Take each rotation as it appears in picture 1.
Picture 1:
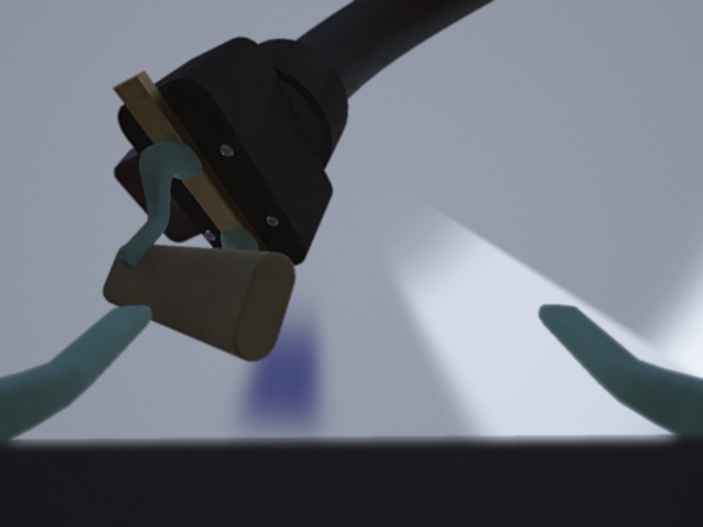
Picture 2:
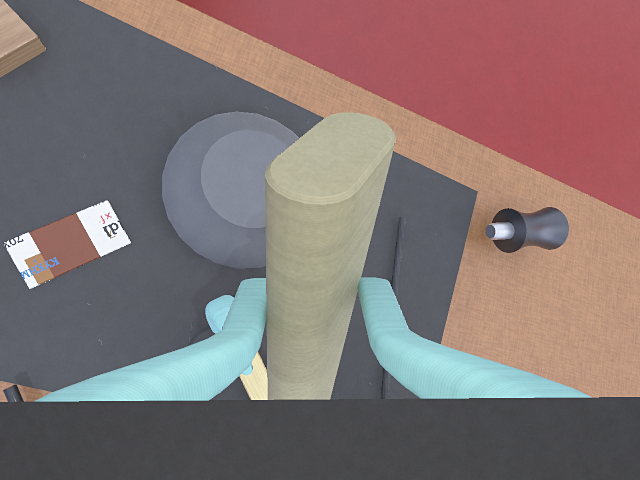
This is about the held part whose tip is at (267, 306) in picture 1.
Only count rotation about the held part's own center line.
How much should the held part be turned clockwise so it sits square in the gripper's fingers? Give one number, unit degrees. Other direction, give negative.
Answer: 27.5
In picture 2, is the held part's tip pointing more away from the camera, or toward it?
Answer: Away
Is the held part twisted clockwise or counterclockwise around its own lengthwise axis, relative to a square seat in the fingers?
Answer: Counterclockwise
